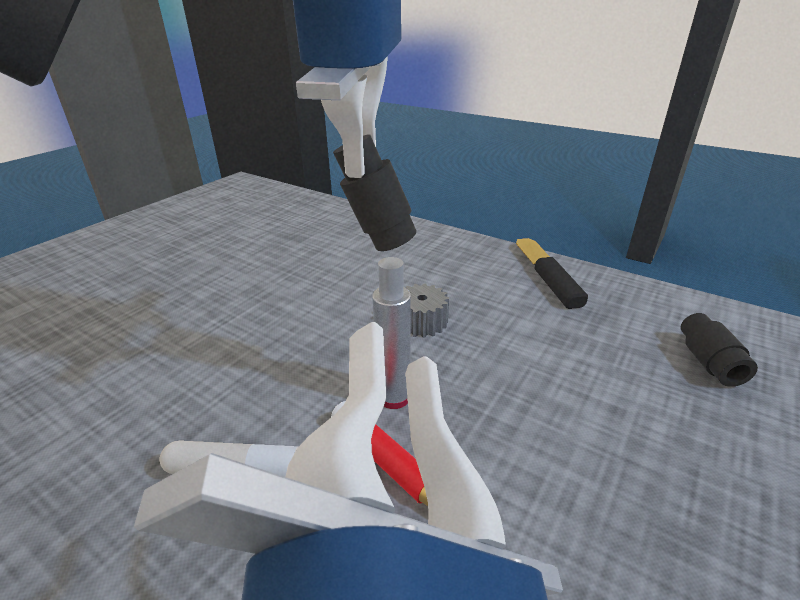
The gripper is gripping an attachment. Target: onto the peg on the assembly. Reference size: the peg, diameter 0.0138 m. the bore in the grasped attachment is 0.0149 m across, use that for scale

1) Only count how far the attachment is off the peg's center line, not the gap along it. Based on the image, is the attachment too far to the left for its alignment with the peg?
No
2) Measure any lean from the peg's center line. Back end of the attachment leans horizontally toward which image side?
Left
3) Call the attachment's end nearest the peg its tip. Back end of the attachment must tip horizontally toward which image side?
Right
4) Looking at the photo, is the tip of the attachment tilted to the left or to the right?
To the right.
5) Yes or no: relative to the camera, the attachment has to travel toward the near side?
Yes
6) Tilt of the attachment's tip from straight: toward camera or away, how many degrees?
Toward, 6°
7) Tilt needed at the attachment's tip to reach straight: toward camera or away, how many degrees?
Away, 6°
